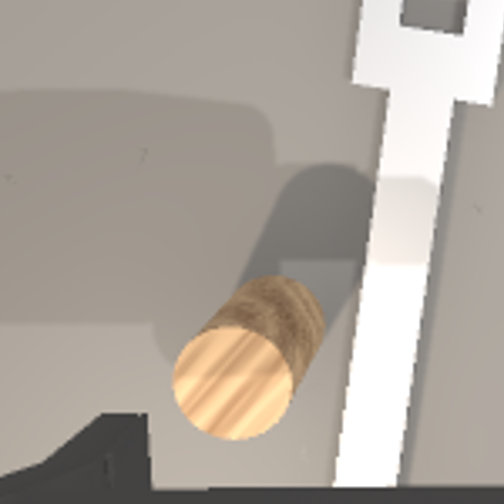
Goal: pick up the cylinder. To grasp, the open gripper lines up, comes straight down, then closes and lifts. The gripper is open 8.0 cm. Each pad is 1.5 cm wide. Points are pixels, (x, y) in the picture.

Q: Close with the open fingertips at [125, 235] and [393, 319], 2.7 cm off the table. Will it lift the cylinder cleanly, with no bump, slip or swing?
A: No
